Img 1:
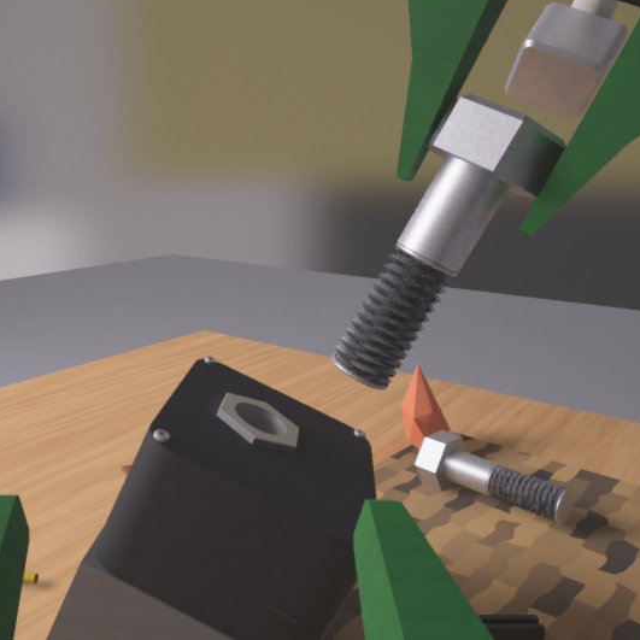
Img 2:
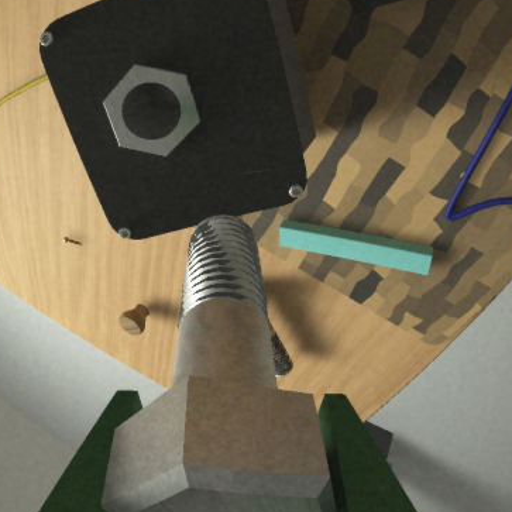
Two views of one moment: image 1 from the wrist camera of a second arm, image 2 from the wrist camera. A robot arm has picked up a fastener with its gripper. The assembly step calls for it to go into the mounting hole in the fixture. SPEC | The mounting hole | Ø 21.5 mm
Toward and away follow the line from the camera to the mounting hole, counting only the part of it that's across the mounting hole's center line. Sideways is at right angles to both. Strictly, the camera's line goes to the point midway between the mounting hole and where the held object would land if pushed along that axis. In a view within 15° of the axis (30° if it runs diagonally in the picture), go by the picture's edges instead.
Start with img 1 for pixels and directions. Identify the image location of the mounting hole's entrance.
(260,418)
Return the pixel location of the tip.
(358,373)
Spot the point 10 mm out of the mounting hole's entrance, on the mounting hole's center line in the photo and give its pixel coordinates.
(272,396)
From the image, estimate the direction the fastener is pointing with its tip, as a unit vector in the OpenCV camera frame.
[-0.44, 0.86, 0.26]
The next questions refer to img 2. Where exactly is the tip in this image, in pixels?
(223,243)
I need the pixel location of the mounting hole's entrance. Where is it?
(150,111)
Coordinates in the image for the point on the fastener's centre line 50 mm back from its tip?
(224,368)
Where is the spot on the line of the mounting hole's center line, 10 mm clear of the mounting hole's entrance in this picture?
(145,118)
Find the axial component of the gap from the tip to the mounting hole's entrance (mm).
42.2 mm
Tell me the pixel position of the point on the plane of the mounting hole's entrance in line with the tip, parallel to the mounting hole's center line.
(226,187)
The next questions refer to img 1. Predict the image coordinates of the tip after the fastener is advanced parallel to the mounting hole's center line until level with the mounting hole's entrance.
(298,483)
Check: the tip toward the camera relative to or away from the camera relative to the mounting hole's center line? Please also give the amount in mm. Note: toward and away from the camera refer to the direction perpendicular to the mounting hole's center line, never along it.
toward, 33.6 mm
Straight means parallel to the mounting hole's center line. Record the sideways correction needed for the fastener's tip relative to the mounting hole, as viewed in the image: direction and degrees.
Right, 2°
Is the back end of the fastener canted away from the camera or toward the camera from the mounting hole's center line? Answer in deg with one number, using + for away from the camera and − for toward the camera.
2
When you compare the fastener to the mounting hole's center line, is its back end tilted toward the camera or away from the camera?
away
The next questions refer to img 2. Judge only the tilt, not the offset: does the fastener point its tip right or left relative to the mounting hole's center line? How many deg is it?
left, 1°
